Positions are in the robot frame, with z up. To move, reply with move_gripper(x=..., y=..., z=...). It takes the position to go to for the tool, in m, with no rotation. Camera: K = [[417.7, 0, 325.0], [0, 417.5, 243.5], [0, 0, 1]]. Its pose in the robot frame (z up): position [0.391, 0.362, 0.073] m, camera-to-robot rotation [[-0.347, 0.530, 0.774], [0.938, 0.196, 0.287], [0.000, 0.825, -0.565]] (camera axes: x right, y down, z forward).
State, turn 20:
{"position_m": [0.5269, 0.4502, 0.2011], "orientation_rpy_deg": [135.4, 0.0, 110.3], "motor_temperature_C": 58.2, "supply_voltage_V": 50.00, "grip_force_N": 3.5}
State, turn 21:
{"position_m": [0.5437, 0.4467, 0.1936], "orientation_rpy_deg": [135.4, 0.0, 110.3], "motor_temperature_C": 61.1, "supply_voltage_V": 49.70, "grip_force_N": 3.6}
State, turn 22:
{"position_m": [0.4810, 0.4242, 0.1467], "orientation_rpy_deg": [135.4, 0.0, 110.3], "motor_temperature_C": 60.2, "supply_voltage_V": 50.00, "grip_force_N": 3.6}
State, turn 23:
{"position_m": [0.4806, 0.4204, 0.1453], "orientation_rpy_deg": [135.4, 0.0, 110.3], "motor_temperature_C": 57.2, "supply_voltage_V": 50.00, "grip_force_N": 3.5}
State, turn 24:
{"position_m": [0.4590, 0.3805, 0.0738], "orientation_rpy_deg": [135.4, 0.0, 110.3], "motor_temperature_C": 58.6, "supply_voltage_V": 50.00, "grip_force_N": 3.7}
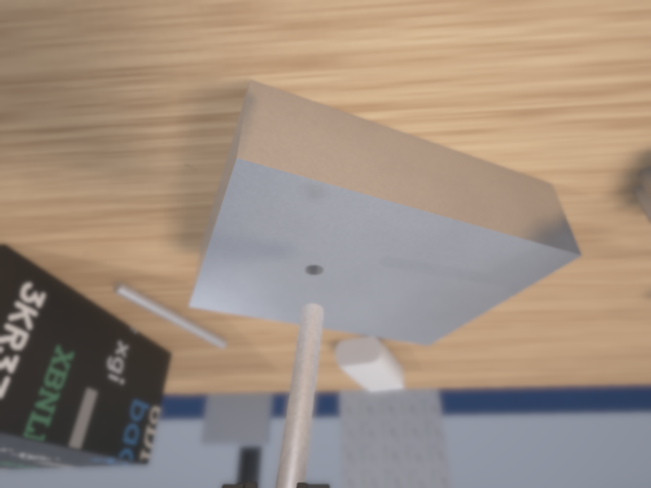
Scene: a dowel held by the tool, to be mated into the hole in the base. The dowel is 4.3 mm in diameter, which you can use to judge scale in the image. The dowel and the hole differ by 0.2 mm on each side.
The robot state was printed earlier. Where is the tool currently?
[0.4590, 0.3805, 0.0738]

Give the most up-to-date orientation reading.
[135.4, 0.0, 110.3]

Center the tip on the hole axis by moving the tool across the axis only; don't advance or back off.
move_gripper(x=0.4693, y=0.3840, z=0.0738)

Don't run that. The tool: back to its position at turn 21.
move_gripper(x=0.5437, y=0.4467, z=0.1936)
